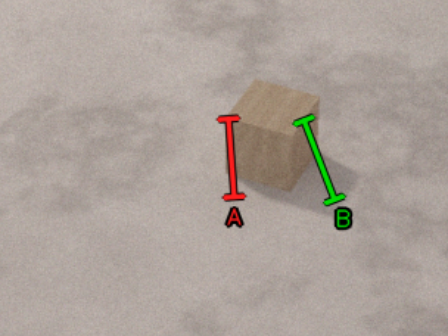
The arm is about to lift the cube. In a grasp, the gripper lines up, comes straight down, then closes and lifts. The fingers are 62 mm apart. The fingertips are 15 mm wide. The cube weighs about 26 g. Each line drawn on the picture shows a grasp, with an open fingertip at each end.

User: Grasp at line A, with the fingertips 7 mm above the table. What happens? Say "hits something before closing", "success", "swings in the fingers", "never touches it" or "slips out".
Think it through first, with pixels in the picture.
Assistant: Open fingertips: [228, 118] and [234, 196]
Way in: clear.
The fingers overlap it by 28 mm from their tips.
They meet a corner or a slope.
That's too steep for friction to hold.
Answer: slips out
